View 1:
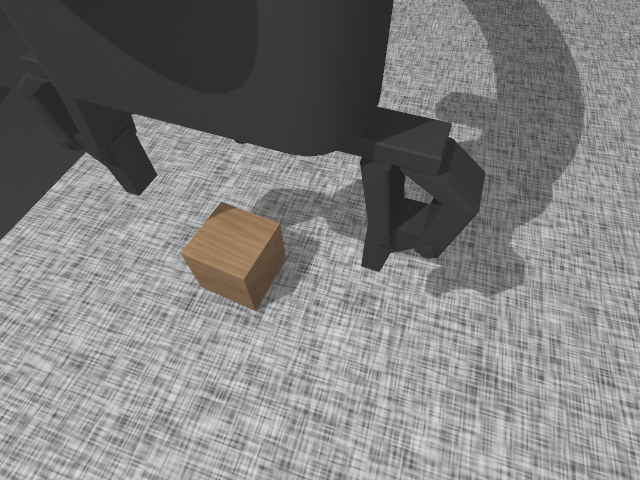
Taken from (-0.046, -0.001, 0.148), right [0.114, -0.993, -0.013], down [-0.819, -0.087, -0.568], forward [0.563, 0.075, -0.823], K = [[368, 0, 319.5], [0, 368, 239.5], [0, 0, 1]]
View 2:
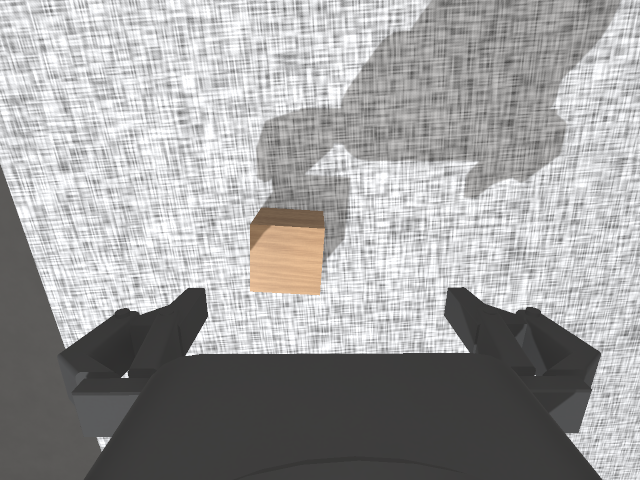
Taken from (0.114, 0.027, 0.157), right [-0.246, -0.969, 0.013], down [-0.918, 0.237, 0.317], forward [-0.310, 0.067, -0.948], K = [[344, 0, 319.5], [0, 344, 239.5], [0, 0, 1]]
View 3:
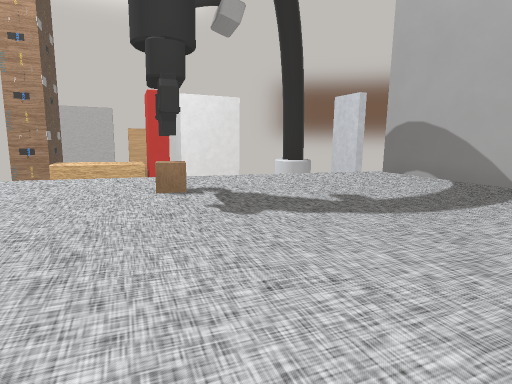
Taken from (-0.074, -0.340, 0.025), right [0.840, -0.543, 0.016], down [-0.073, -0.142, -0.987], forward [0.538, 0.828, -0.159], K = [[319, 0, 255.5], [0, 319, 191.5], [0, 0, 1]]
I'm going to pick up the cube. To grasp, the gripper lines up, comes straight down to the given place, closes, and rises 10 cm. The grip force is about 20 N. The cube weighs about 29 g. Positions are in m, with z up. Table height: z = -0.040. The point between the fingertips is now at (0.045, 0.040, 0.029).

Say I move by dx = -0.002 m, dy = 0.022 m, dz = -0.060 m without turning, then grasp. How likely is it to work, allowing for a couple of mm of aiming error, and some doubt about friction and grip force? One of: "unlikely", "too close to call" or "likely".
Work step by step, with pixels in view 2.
Open fingertips: (202, 263) and (372, 263)
Their height above the table: 0.009 m
Way in: clear.
The fingers overlap it by 0.027 m from their tips.
Width at the pads: 0.036 m
Once gripped, the pads press on it head-on.
Weight: about 29 g
Center of mass: (289, 248), 0.015 m horizontally from the middle of where it's gripped
The pads can hold that.
Answer: likely
